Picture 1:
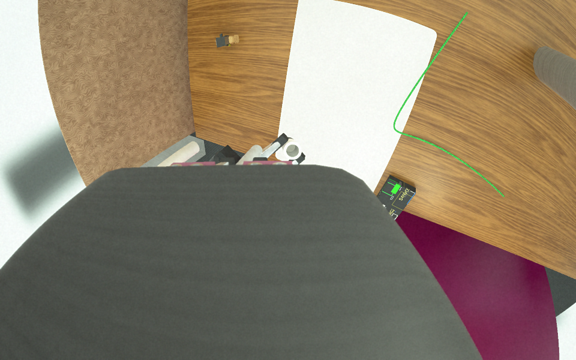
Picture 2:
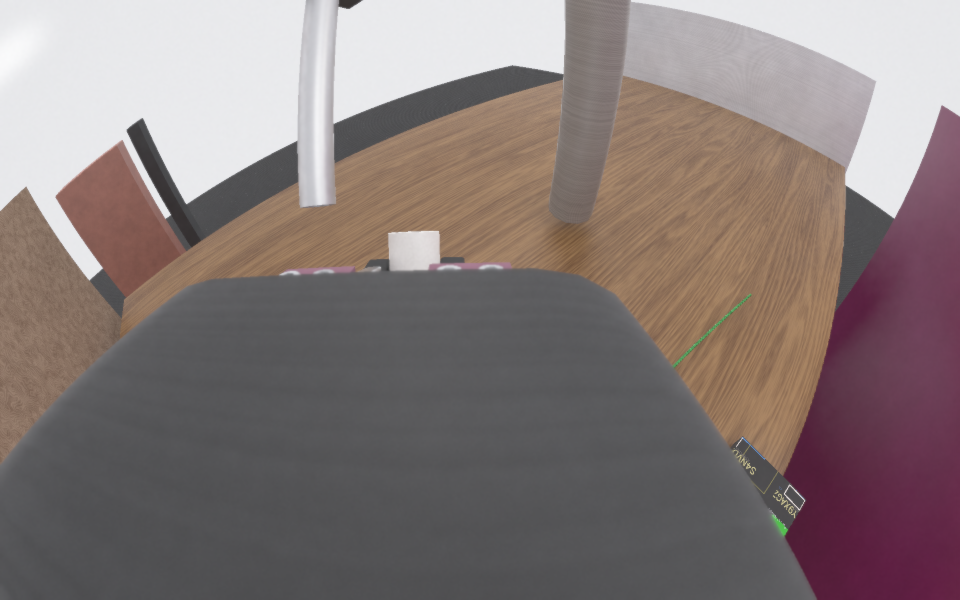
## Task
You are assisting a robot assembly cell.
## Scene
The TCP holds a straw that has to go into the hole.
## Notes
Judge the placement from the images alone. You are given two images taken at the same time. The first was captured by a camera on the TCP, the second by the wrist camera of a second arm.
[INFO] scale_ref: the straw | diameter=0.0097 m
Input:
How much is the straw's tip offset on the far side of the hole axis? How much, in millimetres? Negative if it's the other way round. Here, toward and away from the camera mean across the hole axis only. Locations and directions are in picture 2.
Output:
-14.2

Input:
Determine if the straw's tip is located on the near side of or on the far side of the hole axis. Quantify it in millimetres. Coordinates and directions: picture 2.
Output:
14.2 mm to the near side
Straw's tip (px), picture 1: (256, 150)
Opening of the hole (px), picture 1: (292, 150)
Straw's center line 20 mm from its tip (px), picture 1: (253, 154)
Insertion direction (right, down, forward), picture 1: [-0.08, -0.28, 0.96]
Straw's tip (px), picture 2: (318, 206)
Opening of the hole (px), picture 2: (413, 232)
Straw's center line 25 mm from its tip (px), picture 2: (315, 113)
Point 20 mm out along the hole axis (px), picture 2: (412, 166)
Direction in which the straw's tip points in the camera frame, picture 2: [0.04, 0.97, 0.24]
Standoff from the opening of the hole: 8.5 mm
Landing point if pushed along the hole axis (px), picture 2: (319, 238)
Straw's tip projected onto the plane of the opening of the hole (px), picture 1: (257, 149)

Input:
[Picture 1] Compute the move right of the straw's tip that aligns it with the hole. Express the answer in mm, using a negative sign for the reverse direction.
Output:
30.3

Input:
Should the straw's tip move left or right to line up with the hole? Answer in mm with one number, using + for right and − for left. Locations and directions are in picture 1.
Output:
30.3

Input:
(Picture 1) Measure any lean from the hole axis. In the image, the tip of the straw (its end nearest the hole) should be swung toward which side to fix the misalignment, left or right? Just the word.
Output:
left

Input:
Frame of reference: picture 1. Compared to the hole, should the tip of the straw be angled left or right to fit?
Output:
Left.

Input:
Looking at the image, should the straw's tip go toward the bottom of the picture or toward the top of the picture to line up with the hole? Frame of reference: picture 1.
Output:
Down

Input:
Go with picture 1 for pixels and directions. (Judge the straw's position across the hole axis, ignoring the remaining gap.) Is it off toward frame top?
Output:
Yes
